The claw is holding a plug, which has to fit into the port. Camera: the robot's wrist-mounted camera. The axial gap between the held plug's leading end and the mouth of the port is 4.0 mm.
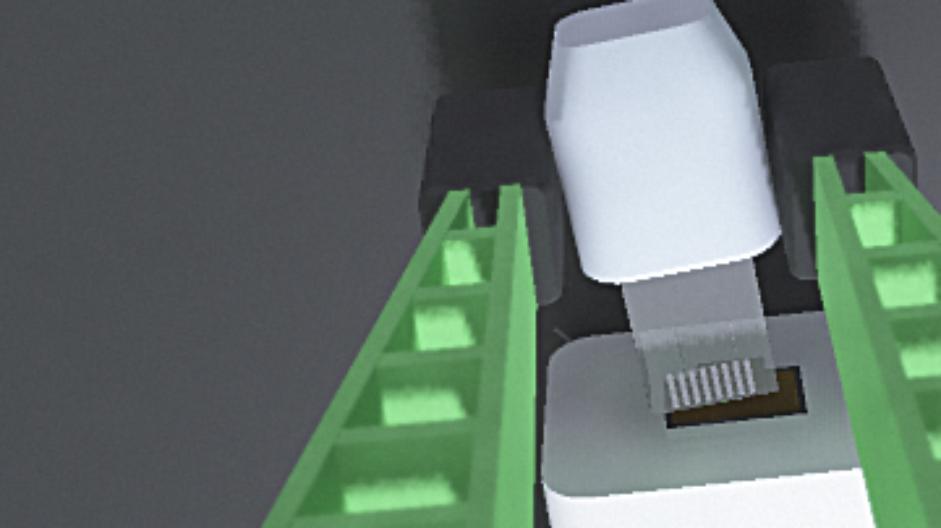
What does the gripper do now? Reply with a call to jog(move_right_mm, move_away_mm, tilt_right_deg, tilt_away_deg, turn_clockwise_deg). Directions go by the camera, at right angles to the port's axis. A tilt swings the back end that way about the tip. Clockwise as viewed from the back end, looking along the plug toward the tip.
jog(1.8, 3.9, 5, -3, 1)
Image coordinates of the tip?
(713, 386)
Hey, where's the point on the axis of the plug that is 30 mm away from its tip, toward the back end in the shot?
(646, 83)
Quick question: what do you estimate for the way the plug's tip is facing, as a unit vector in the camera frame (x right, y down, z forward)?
[0.20, 0.89, 0.41]
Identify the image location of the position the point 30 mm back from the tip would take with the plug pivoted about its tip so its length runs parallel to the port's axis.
(677, 86)
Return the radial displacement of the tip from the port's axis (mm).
4.3 mm
